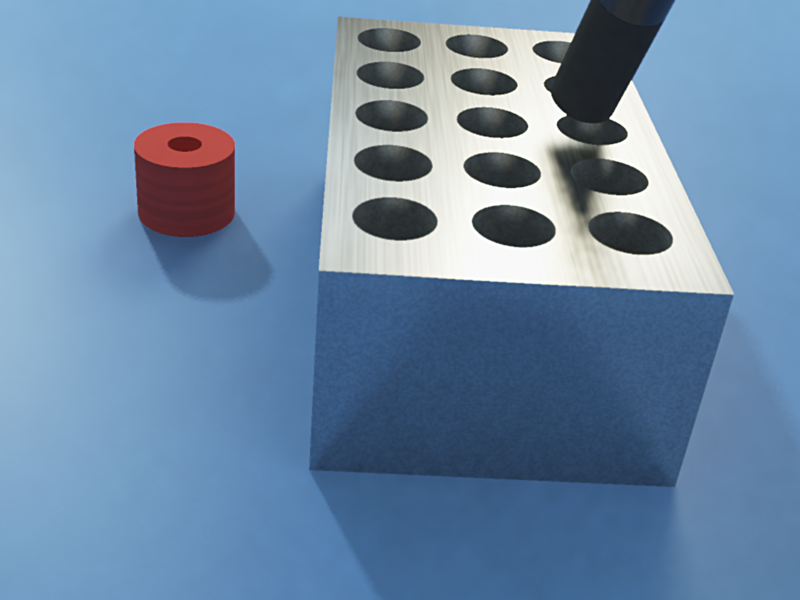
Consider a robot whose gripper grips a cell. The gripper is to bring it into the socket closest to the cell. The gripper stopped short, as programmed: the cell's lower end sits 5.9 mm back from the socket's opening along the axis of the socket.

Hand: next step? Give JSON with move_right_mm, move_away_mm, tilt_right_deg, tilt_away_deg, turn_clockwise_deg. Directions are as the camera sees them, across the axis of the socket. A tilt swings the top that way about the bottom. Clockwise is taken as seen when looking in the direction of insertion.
{"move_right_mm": 3.2, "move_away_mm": -0.4, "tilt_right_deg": -13, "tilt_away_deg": 17, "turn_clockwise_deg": 0}
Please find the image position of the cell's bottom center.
(582, 99)
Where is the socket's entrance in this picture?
(592, 129)
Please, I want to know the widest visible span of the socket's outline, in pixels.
73
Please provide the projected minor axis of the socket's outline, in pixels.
30
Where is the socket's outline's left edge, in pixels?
(556, 122)
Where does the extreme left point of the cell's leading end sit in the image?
(549, 88)
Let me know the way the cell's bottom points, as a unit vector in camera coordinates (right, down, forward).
[-0.23, 0.57, 0.79]
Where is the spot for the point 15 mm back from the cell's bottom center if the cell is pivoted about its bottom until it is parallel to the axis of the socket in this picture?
(595, 29)
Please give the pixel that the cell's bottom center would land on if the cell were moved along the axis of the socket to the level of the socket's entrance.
(577, 125)
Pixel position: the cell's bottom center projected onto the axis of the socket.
(597, 102)
